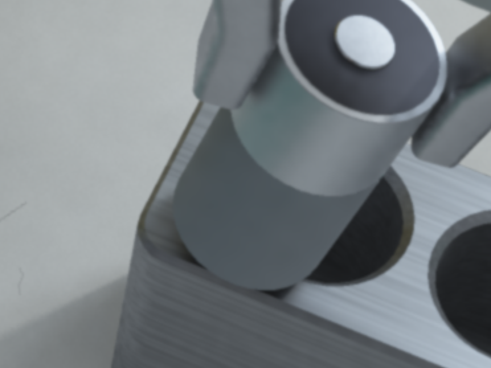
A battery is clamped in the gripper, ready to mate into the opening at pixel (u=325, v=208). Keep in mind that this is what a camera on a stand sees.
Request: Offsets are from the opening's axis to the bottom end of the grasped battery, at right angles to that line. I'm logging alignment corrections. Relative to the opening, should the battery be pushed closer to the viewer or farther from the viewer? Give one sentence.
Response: It should be pushed farther from the viewer.
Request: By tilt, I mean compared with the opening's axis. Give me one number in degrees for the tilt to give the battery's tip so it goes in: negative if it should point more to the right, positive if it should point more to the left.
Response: -11°
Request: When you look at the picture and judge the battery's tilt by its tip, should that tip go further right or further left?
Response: The tip should go further right.
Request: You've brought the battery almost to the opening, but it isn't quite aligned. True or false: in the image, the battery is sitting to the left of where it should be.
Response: True
